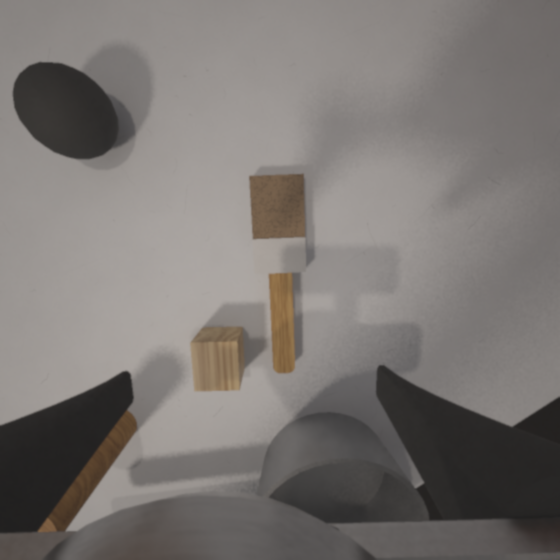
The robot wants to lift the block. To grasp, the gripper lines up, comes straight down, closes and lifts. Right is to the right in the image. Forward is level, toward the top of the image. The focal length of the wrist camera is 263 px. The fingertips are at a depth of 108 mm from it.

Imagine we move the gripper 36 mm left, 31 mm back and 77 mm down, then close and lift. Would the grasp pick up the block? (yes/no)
no

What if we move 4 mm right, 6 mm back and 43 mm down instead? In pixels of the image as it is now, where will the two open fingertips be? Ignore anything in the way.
[181, 352] and [355, 348]

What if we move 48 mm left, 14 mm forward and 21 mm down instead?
[52, 333] and [262, 329]

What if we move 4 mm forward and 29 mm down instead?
[162, 347] and [355, 342]

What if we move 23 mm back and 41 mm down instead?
[174, 381] and [347, 377]
